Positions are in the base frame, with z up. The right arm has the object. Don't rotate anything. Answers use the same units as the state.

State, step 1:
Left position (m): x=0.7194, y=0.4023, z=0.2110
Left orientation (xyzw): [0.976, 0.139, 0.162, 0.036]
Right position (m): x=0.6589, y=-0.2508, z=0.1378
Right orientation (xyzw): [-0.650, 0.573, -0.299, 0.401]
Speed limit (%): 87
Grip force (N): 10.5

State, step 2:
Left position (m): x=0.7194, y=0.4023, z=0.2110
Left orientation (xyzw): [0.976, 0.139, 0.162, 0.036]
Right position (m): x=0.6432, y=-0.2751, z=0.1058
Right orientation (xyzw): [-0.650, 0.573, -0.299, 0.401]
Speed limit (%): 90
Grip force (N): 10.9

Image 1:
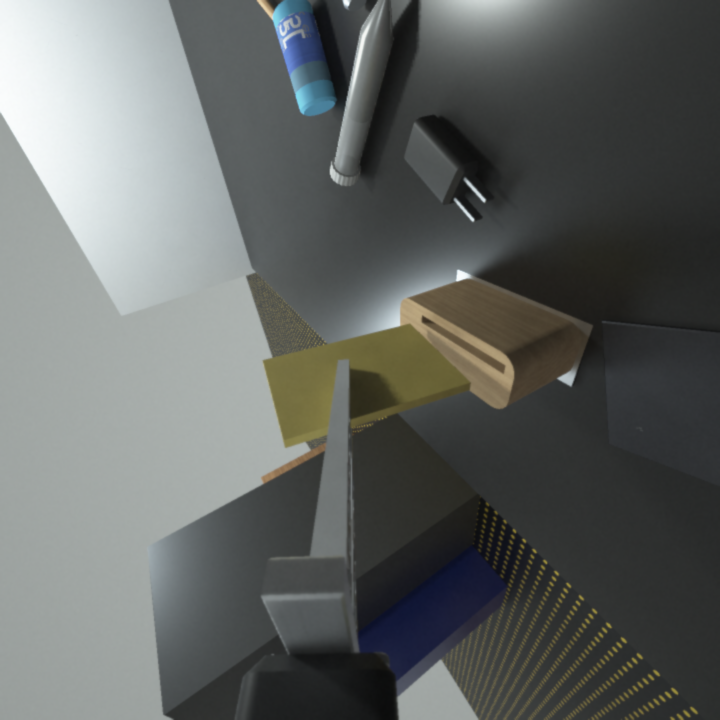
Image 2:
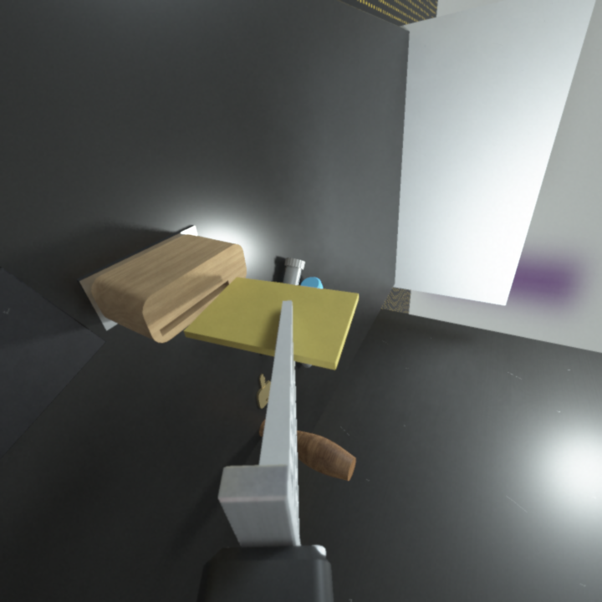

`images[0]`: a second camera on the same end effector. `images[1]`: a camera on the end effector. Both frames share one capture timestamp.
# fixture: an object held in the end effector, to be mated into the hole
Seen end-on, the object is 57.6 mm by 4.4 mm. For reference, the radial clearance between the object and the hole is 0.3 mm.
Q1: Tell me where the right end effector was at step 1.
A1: x=0.6589, y=-0.2508, z=0.1378
